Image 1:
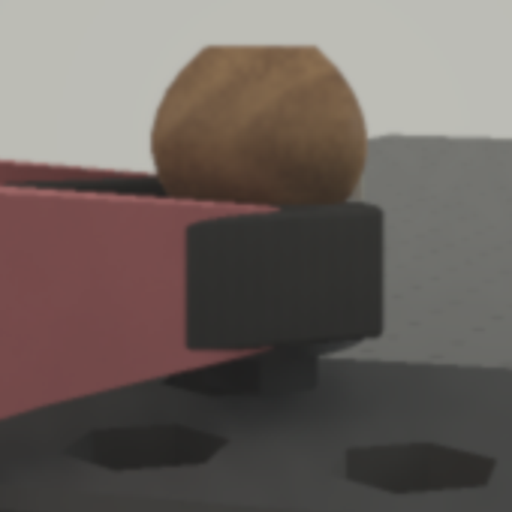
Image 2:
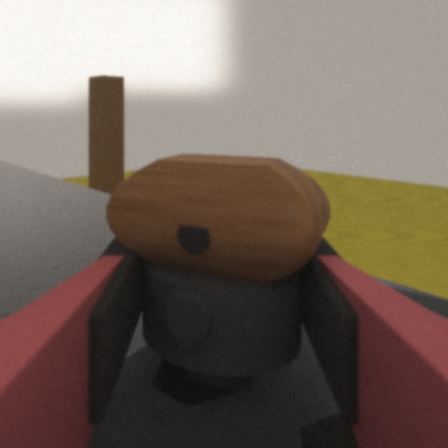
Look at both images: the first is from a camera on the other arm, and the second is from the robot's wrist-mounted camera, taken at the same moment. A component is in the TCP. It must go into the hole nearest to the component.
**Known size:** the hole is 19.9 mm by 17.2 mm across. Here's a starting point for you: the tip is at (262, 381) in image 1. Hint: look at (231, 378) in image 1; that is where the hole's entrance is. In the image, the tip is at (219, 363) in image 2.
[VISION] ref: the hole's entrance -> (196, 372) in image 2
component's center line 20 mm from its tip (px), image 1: (262, 233)
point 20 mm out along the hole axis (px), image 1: (231, 233)
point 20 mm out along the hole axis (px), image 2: (196, 279)
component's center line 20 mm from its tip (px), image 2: (219, 272)
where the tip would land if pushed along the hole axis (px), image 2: (219, 365)
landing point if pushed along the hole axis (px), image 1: (262, 384)
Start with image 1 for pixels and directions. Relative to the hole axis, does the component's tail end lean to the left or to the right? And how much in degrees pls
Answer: 0.0°
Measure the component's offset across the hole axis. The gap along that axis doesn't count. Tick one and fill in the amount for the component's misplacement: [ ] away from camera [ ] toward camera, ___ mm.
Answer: Toward camera, 3.6 mm
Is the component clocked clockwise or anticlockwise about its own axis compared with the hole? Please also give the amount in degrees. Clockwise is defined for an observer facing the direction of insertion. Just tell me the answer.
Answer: anticlockwise, 14.4°
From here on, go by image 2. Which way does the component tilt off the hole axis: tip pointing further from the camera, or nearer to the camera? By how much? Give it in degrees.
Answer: 0.0°
